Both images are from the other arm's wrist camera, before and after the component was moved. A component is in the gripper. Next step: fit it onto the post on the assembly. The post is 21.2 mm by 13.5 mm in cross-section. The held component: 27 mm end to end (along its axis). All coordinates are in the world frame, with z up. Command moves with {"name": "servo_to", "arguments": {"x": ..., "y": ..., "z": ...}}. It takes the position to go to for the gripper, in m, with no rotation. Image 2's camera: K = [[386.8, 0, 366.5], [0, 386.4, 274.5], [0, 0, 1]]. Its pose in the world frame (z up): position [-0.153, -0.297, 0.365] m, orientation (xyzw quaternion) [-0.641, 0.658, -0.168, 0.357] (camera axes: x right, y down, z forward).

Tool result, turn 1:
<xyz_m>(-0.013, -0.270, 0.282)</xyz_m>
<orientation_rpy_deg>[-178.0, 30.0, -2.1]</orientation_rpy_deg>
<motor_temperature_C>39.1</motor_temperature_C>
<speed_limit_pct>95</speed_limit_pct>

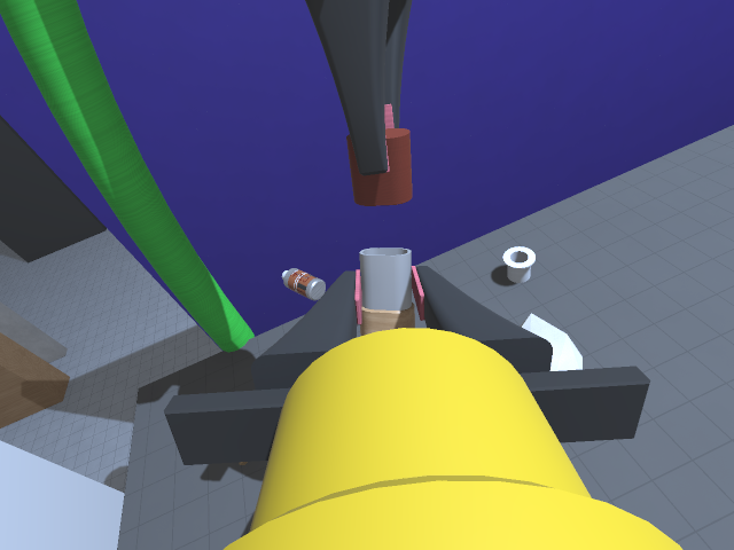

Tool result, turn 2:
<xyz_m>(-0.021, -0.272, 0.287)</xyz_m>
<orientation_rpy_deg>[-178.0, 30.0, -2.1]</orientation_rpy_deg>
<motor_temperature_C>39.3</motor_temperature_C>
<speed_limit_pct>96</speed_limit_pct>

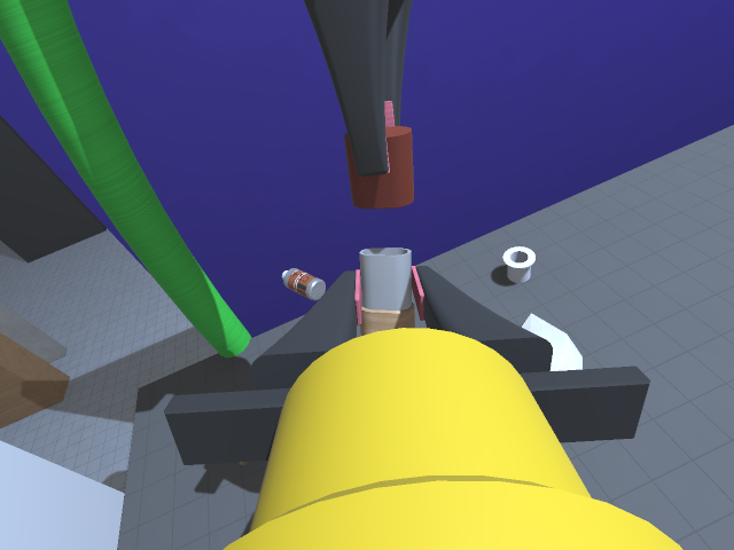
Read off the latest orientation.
[-178.0, 30.0, -2.1]

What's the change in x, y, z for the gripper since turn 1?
(-0.008, -0.002, 0.005)
